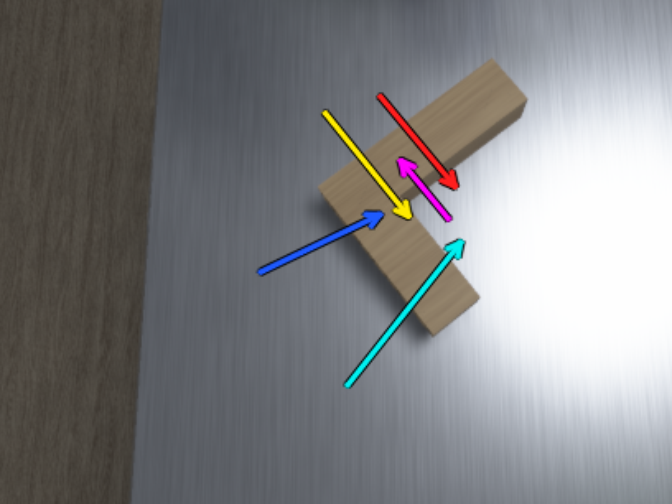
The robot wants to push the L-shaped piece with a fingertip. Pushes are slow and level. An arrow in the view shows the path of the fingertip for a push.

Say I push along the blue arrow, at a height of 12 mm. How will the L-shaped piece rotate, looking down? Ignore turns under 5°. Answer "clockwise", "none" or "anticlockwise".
none
